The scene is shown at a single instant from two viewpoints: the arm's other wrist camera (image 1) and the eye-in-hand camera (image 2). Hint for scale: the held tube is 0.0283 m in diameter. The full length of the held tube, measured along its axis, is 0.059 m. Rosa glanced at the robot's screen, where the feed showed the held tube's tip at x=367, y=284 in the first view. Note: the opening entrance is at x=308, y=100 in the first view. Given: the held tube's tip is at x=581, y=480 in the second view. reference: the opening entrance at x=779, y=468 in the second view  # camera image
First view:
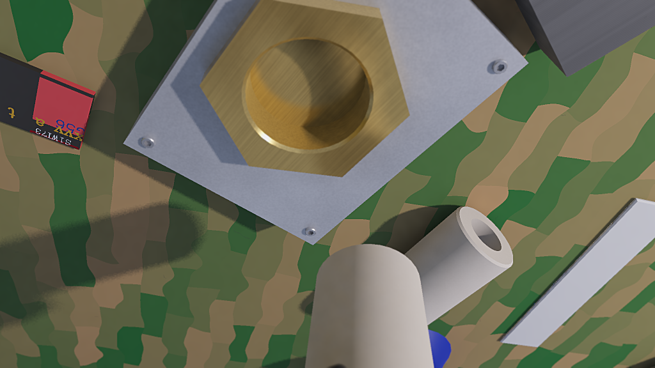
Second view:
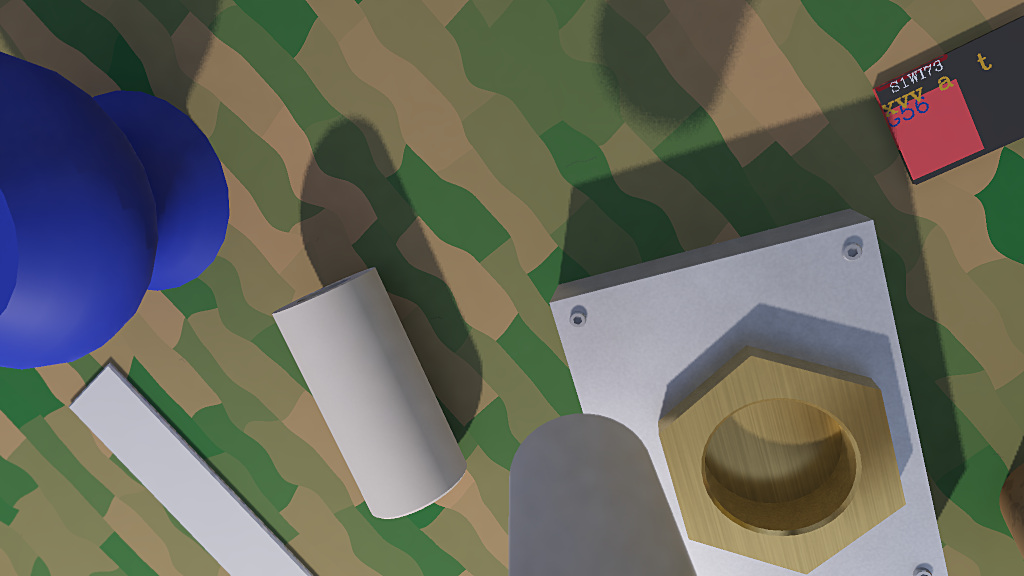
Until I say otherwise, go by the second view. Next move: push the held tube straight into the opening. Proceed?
Not yet. Swing the held tube's tail end 10.3 degrees left, pivoting on its tip. Shift the held tube 40.5 mm right and 15.7 mm farther from the camera. Then push it straight in.
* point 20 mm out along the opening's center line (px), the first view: x=307, y=145
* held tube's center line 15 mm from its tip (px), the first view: x=368, y=328
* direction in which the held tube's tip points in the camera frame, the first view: [0.07, -0.52, 0.85]
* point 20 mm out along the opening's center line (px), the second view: x=798, y=518
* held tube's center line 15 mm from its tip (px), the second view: x=589, y=524
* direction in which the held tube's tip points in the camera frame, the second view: [0.00, -0.25, 0.97]
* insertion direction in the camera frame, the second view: [0.18, -0.25, 0.95]
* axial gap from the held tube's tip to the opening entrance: 28.6 mm
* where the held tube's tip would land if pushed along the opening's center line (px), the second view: x=592, y=417
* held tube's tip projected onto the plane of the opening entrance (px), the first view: x=359, y=211
